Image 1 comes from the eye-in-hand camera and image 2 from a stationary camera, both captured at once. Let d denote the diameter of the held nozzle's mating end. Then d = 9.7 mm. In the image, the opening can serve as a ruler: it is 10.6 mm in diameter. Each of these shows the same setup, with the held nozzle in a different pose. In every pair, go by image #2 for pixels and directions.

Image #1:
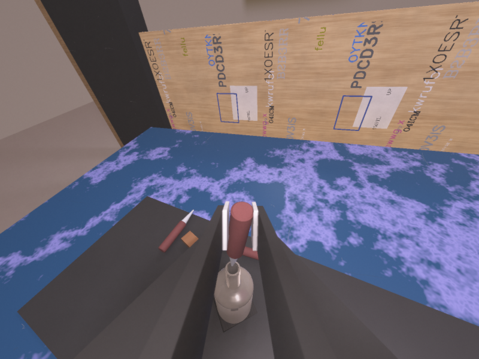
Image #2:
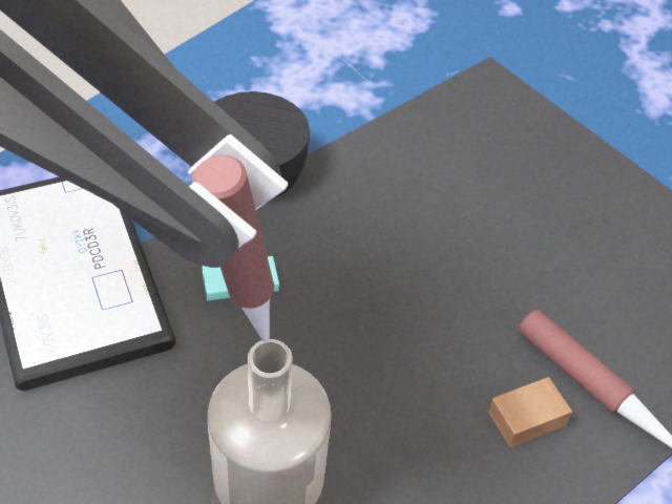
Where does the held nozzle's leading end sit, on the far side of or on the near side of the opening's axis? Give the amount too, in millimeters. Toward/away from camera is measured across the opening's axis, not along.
Far side, 0.9 mm
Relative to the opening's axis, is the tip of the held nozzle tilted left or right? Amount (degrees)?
Right, 8 degrees
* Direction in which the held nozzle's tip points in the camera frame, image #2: [0.08, 0.54, 0.84]
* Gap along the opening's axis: 8.8 mm

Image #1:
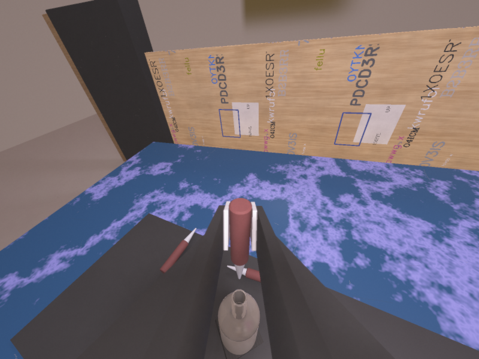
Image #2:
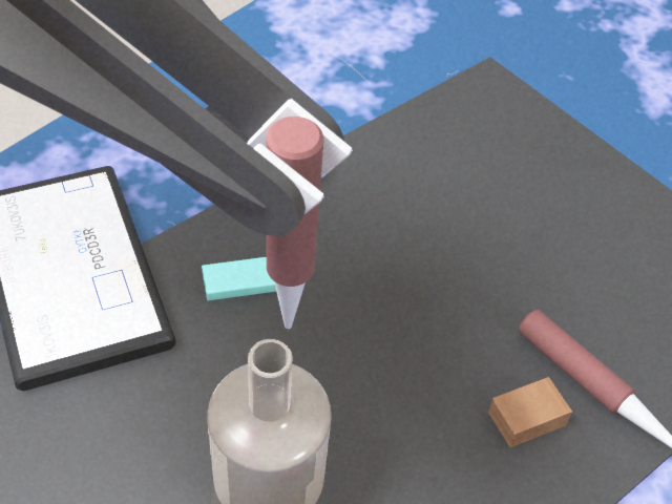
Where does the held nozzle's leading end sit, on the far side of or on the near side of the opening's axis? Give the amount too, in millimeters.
Near side, 2.3 mm
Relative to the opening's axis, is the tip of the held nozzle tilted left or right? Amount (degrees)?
0 degrees
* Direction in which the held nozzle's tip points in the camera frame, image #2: [-0.06, 0.57, 0.82]
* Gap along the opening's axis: 22.6 mm

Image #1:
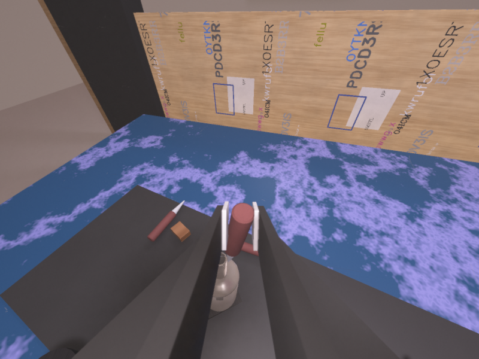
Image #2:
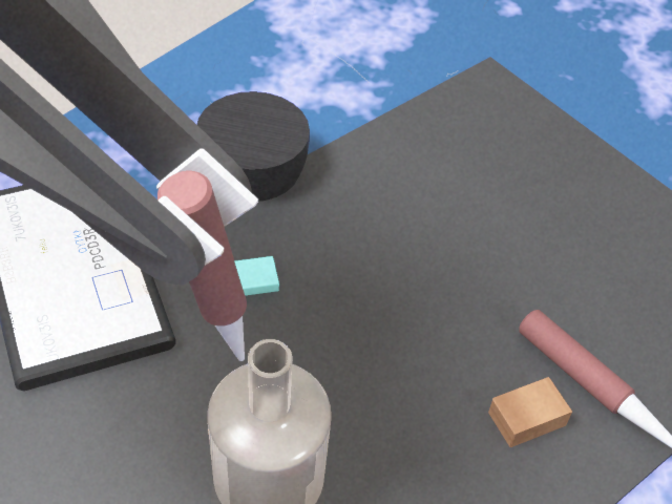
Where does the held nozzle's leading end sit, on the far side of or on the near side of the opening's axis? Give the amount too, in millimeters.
Near side, 4.7 mm
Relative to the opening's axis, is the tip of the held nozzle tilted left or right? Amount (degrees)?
Right, 8 degrees
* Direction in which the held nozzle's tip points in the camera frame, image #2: [0.08, 0.56, 0.83]
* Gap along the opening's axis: 8.3 mm

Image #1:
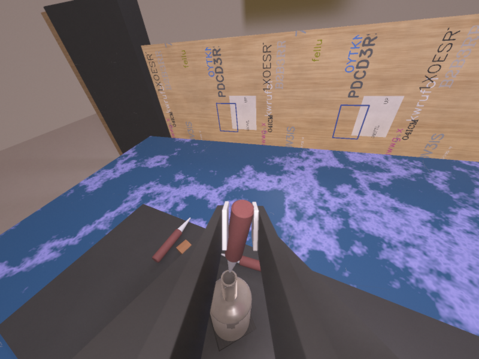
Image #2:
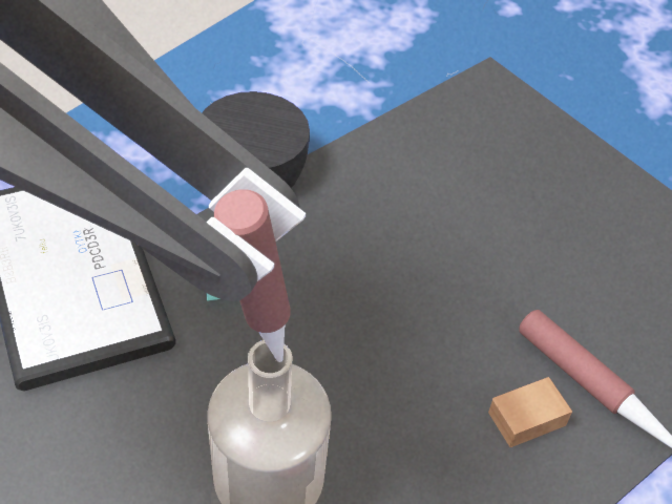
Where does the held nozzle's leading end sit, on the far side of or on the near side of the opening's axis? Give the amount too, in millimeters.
Near side, 2.2 mm
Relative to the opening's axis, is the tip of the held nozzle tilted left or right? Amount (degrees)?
Right, 7 degrees
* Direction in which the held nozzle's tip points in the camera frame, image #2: [0.07, 0.51, 0.85]
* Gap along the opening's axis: 3.1 mm
